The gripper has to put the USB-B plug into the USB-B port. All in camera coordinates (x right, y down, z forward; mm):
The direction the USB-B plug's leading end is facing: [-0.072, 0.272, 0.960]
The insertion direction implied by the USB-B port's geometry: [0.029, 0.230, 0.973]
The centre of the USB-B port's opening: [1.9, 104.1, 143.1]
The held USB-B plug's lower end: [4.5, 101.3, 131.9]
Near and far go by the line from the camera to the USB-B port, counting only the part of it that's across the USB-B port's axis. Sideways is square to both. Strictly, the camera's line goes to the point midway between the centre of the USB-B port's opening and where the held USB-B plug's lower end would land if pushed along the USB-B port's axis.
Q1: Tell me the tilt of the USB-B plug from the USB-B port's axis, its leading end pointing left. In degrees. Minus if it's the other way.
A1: 5.7
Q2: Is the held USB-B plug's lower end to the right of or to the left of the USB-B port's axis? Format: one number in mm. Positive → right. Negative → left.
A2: 3
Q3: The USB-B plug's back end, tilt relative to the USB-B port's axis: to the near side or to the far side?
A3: near side
